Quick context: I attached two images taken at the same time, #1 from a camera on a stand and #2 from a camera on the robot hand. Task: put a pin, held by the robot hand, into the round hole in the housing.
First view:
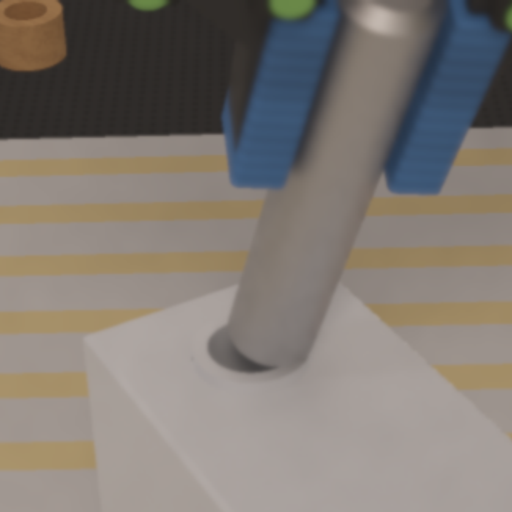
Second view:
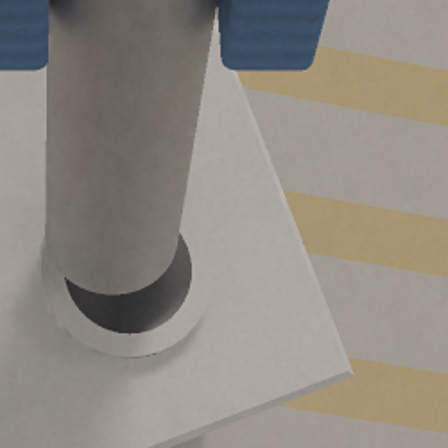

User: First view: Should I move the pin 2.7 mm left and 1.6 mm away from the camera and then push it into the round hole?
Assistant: No. Swing the pin's rear end 11 deg left and 18 deg away from the camera, pivoting on its leading end. Then make that move, and push it straight in.
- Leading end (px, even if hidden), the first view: [269, 335]
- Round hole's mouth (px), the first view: [251, 345]
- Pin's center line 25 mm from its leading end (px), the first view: [306, 231]
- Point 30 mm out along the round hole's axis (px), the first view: [247, 172]
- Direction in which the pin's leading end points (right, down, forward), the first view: [-0.16, 0.53, 0.83]
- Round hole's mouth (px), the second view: [128, 268]
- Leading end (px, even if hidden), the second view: [110, 243]
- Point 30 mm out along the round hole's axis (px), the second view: [206, 219]
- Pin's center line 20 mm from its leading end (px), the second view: [120, 135]
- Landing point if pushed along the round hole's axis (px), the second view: [104, 248]
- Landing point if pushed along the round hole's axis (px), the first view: [269, 351]
